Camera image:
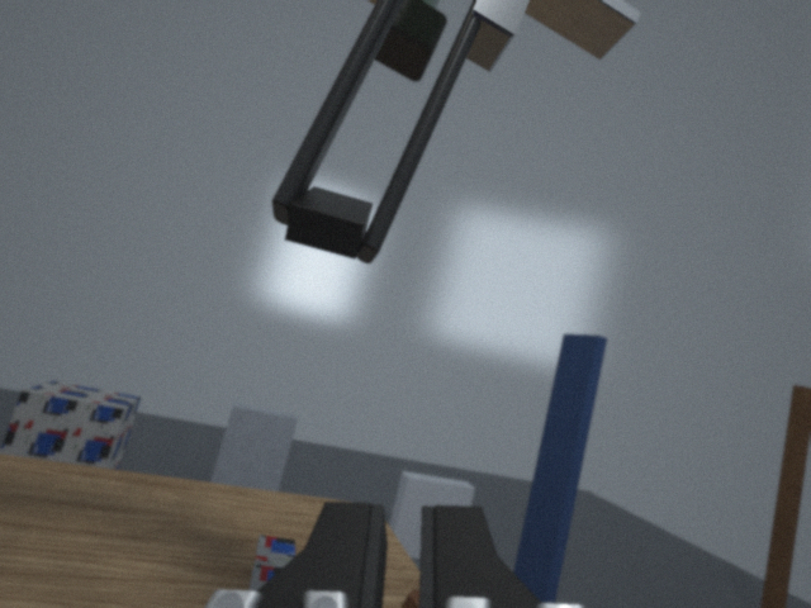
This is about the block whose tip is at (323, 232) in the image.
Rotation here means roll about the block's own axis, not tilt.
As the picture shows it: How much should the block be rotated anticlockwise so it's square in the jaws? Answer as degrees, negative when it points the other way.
-11
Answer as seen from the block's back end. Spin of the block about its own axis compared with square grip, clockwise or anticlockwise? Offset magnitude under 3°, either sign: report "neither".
clockwise
